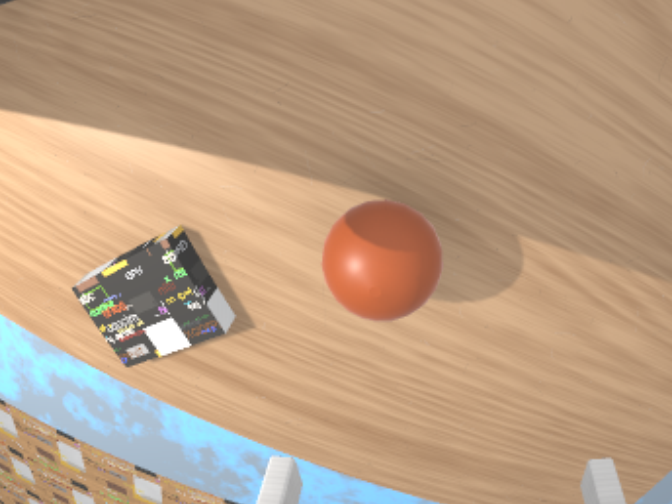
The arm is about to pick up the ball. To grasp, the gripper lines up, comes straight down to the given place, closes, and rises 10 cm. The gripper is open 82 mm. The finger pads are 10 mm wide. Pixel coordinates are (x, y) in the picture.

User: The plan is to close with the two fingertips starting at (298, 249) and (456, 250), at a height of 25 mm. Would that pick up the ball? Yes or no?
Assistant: Yes
